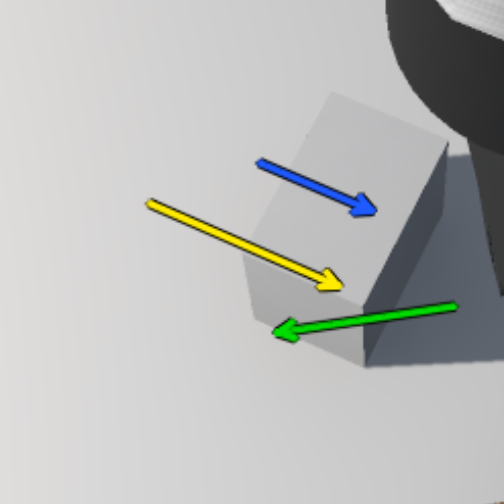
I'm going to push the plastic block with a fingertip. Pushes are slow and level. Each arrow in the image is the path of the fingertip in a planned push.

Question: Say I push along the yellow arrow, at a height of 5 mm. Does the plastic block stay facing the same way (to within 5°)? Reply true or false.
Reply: false

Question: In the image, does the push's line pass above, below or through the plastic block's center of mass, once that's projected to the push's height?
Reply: Below it

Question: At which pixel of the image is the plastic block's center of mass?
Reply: (348, 232)

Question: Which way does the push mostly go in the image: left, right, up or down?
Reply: right

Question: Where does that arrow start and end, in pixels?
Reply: From (150, 203) to (338, 286)
